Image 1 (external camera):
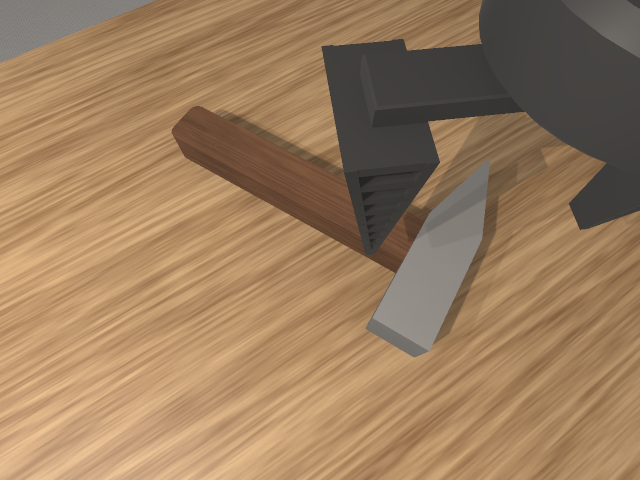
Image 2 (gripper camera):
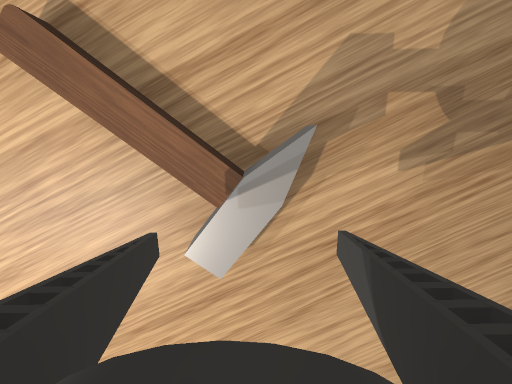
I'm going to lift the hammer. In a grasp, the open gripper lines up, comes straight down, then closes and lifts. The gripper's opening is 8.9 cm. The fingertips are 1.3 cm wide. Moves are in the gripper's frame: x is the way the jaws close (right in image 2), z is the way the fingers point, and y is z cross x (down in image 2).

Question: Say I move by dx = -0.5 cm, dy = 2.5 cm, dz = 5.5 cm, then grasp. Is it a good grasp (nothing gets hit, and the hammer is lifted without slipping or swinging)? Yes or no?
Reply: No

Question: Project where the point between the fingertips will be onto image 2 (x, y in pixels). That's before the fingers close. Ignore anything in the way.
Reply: [244, 241]

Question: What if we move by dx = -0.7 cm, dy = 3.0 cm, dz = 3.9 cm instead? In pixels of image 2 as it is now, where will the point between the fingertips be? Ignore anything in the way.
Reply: [240, 258]

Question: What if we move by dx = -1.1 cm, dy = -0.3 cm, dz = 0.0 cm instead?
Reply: [225, 237]

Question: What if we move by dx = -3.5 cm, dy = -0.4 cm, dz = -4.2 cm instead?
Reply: [137, 289]

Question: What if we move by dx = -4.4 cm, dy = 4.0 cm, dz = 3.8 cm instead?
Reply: [185, 272]
